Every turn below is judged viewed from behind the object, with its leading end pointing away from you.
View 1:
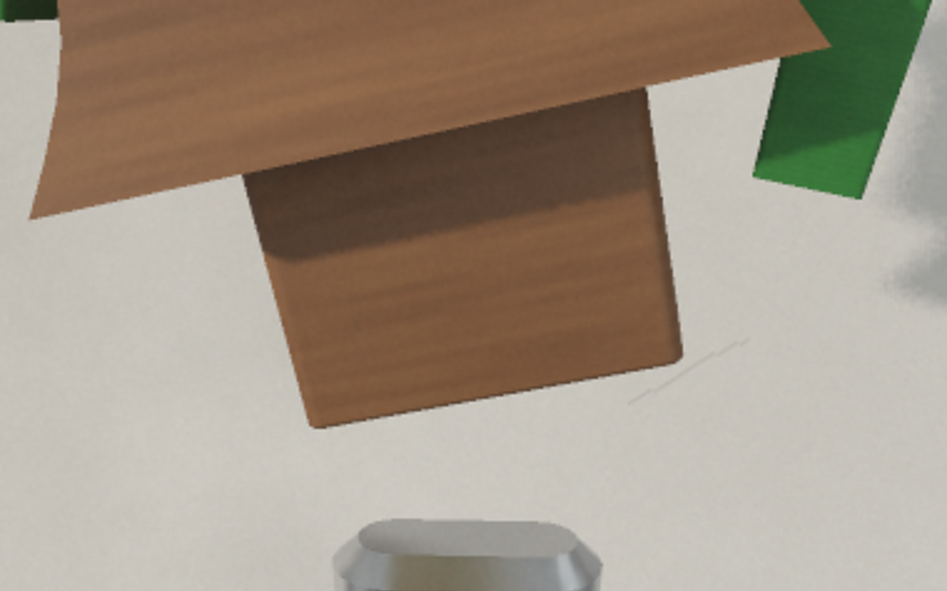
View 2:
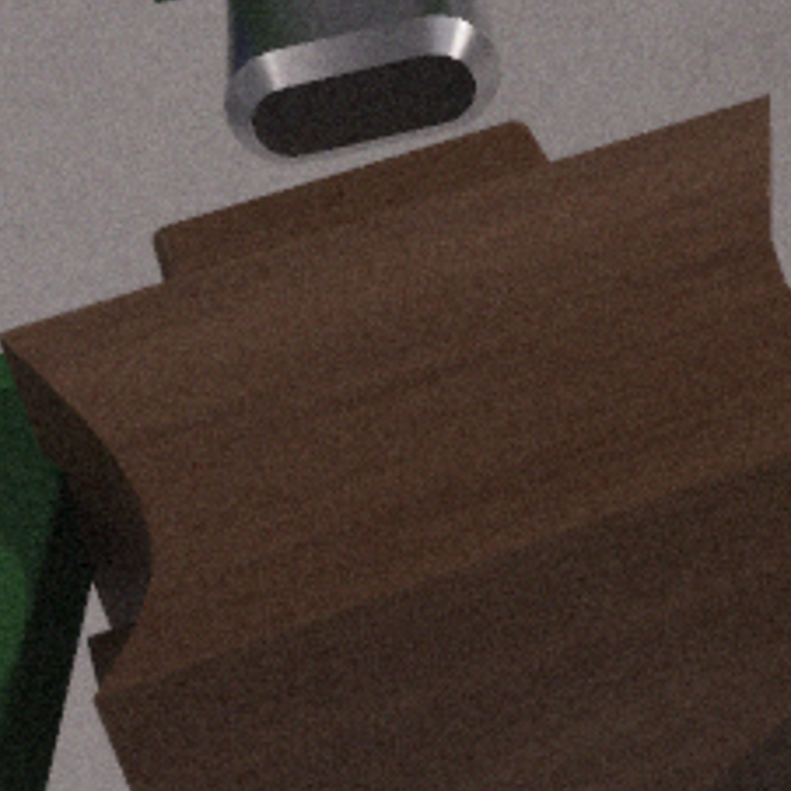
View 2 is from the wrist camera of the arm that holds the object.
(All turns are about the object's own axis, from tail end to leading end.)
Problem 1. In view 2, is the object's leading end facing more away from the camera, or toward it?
Away
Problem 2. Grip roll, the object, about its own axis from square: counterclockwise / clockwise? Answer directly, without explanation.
Counterclockwise
